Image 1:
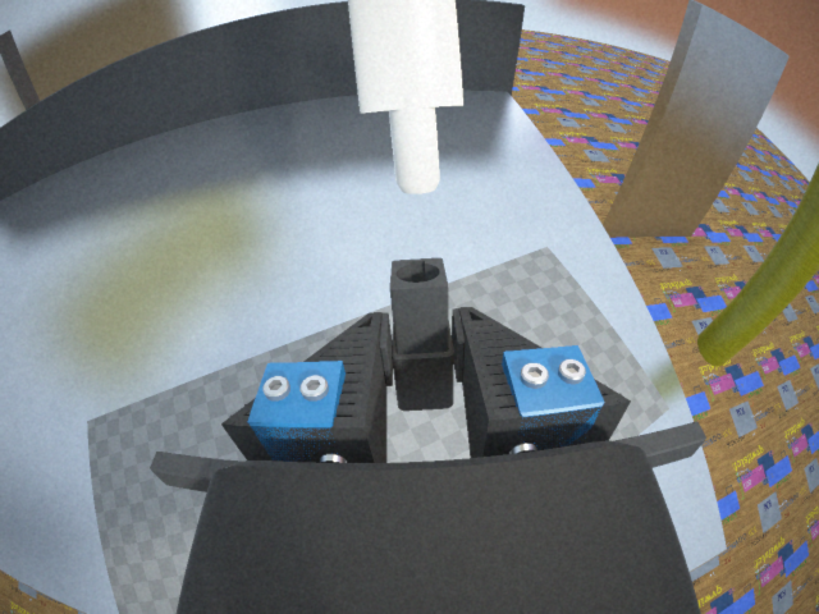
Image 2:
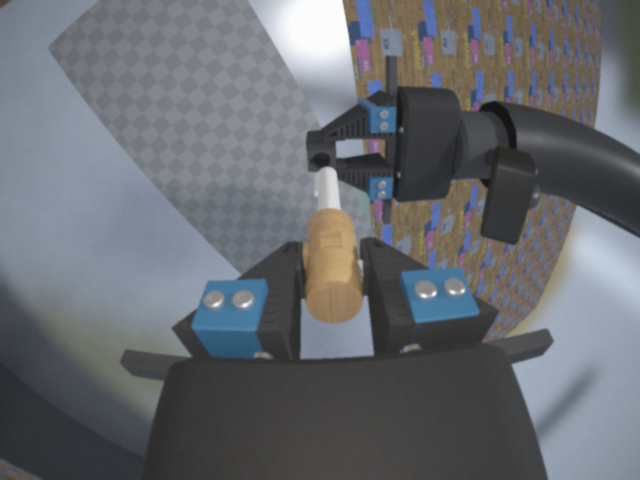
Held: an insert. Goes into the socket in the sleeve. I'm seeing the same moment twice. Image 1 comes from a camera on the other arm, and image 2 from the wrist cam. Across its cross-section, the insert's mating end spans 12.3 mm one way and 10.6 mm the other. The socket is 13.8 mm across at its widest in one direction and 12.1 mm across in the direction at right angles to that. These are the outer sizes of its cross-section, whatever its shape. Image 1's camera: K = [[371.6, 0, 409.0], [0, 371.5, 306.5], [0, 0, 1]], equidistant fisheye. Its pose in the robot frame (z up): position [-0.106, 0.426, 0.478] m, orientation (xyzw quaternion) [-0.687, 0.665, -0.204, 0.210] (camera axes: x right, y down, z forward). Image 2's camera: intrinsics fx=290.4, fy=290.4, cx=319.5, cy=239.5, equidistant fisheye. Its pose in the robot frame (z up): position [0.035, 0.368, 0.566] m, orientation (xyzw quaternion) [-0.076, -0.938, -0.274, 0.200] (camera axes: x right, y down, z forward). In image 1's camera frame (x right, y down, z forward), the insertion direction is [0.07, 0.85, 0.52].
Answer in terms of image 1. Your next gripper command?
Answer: Shift the insert 0.1 cm to the left and 0.3 cm away from the viewer. Then guide it straight in.

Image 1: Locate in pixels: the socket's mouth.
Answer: (418, 272)

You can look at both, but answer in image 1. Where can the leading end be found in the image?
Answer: (418, 189)

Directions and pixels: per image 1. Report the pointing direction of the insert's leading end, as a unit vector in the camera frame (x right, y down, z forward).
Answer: [0.09, 0.85, 0.52]

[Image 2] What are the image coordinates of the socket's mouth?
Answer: (321, 161)

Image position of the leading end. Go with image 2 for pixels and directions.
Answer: (327, 173)

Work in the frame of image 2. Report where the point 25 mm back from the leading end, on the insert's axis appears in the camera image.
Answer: (328, 195)

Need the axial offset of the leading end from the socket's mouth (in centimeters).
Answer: 2.4 cm

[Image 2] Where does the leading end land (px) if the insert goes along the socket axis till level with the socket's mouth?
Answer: (326, 158)

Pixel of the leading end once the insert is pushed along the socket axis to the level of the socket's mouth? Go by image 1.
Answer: (423, 277)
